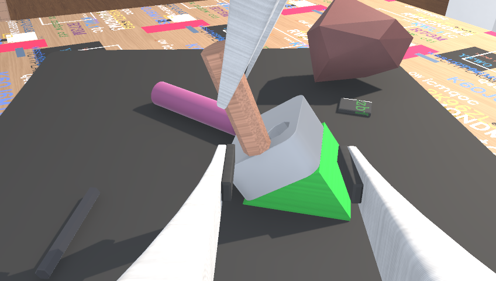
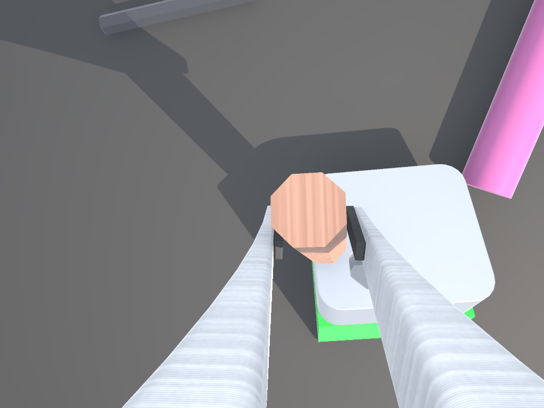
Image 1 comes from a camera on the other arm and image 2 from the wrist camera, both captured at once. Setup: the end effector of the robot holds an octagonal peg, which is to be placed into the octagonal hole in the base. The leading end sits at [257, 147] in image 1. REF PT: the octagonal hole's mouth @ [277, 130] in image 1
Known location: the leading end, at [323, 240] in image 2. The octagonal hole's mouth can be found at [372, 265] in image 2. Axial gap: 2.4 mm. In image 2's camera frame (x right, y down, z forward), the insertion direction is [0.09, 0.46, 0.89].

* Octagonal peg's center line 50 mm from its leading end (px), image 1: [224, 67]
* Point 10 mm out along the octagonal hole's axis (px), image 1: [267, 116]
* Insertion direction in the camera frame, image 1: [0.56, 0.76, 0.33]
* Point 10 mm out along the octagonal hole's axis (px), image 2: [376, 254]
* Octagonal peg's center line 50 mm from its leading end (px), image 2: [312, 218]
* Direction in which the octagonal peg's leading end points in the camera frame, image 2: [0.17, 0.19, 0.97]
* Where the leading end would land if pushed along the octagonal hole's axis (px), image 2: [323, 243]
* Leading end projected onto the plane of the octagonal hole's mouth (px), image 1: [259, 150]

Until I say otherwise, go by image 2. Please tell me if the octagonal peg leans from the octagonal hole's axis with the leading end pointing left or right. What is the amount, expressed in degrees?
Right, 1 degree

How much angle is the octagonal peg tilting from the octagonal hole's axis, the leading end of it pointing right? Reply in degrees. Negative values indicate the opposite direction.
1

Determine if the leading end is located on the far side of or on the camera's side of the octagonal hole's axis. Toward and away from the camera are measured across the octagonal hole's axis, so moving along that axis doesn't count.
Far side

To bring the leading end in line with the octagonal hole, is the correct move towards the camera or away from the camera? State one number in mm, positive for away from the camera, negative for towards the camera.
-3.8

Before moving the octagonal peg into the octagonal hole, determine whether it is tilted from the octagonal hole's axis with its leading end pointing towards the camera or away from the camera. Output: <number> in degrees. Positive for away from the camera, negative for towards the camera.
17

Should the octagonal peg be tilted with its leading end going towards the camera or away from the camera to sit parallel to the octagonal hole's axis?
Towards

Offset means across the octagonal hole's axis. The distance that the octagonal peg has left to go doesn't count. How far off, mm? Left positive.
17.5 mm

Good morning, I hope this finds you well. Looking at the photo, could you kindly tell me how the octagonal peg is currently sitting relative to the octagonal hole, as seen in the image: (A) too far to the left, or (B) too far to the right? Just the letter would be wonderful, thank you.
A
